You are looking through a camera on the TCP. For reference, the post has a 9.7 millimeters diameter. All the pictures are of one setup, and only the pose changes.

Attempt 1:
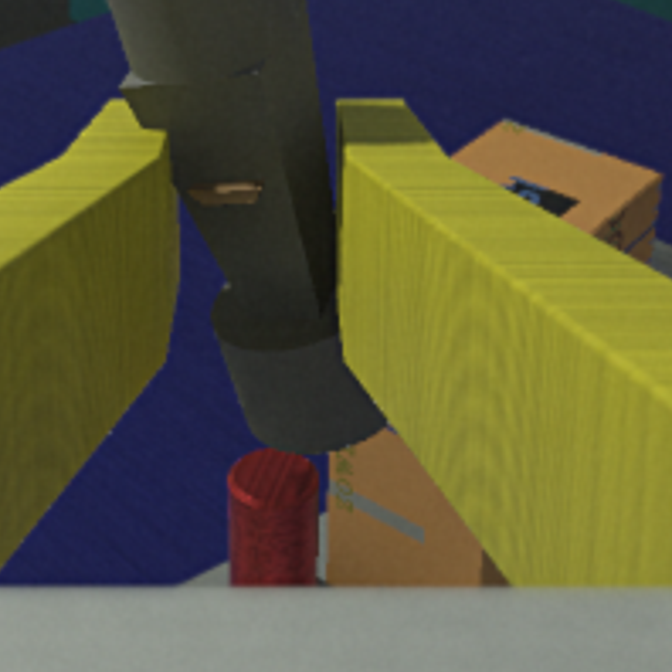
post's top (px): x=273, y=474
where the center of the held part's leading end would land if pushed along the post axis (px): x=328, y=472
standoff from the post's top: 0.010 m

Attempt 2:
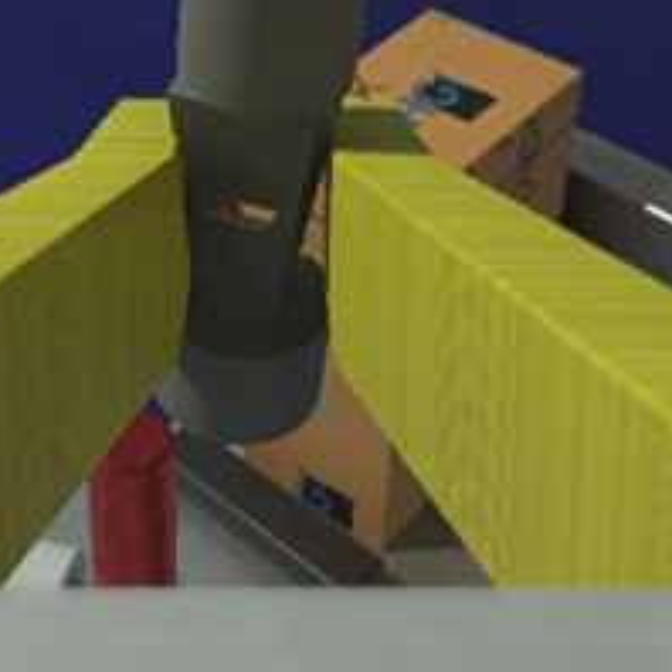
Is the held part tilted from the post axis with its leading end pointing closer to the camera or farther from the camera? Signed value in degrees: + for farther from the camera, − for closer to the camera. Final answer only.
4.2
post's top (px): x=129, y=436
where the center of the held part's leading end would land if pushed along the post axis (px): x=236, y=433
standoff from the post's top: 0.008 m

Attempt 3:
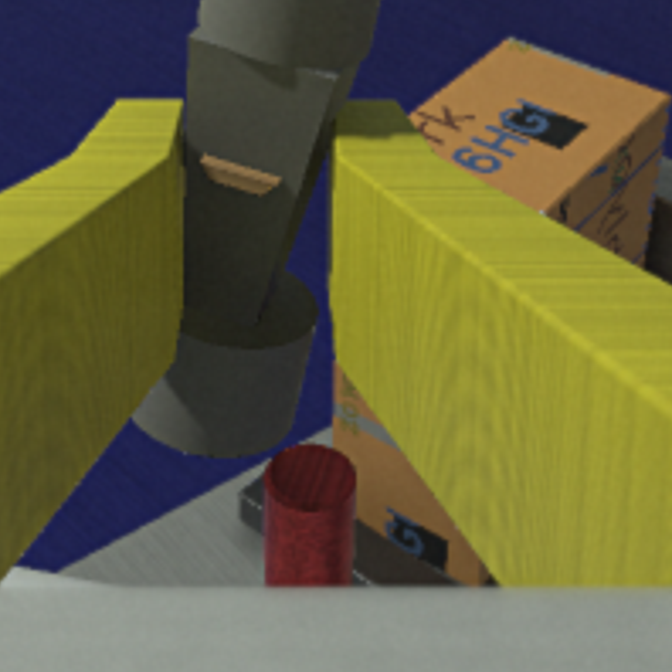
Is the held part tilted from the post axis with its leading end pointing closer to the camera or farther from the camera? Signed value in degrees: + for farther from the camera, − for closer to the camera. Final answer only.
-7.5
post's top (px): x=310, y=472
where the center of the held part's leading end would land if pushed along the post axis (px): x=209, y=457
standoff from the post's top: 0.008 m

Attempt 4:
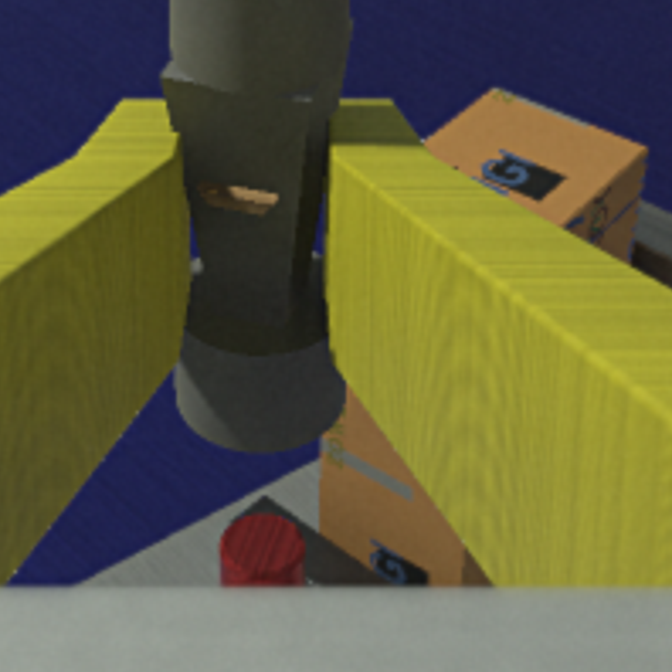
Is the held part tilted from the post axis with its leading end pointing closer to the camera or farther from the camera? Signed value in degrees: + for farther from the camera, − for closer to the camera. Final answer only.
0.0
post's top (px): x=262, y=542
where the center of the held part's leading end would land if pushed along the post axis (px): x=262, y=542
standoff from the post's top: 0.023 m

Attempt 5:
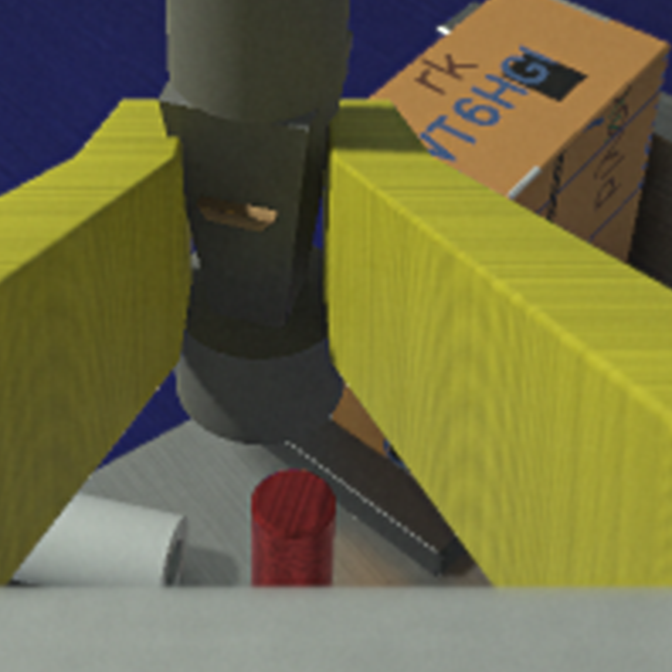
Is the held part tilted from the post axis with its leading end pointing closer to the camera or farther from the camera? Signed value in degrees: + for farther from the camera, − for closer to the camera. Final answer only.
0.0
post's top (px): x=293, y=499
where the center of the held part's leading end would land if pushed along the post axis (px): x=261, y=492
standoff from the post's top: 0.019 m

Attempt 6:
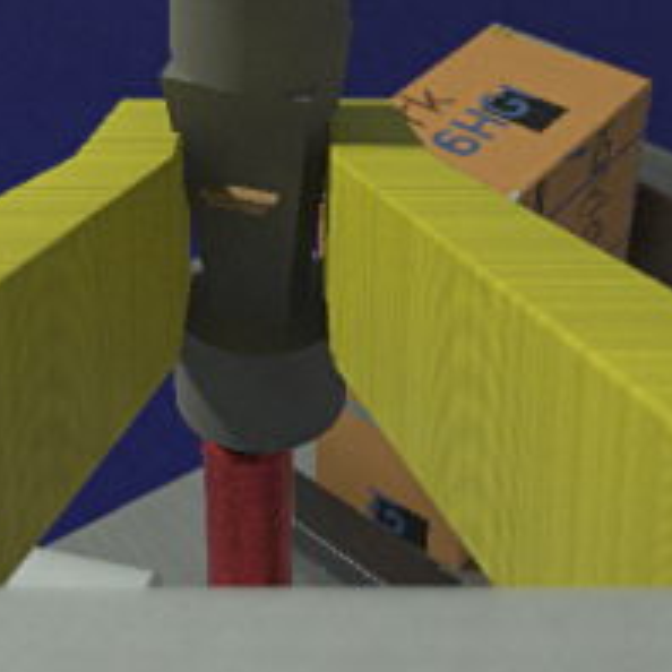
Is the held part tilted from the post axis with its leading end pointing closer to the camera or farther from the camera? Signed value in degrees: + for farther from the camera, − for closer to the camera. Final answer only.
0.2
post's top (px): x=247, y=428
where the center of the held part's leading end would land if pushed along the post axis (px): x=261, y=432
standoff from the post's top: 0.006 m

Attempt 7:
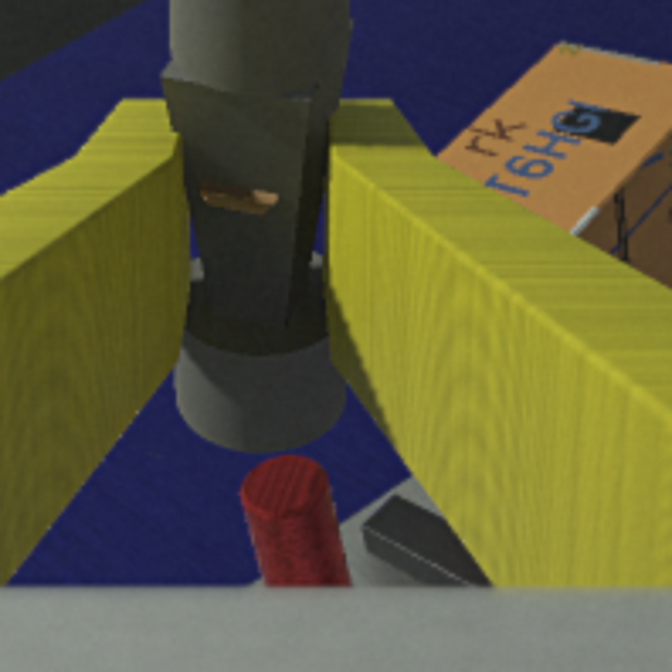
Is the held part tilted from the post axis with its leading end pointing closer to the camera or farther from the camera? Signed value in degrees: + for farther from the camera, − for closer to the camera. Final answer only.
4.0
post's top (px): x=282, y=482
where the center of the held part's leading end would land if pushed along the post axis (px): x=283, y=482
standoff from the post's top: 0.013 m

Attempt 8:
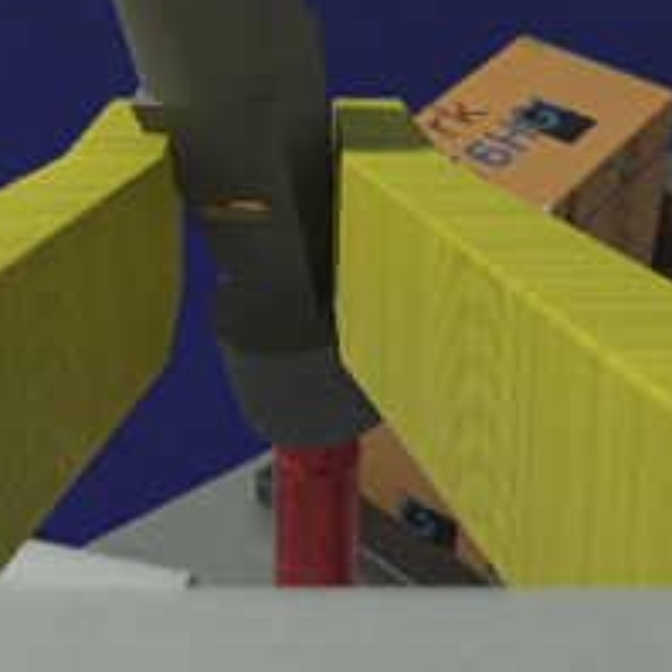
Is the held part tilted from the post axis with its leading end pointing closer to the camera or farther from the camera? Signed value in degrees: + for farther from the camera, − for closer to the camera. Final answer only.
1.9
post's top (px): x=317, y=441
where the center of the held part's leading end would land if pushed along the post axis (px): x=321, y=470
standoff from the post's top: 0.012 m
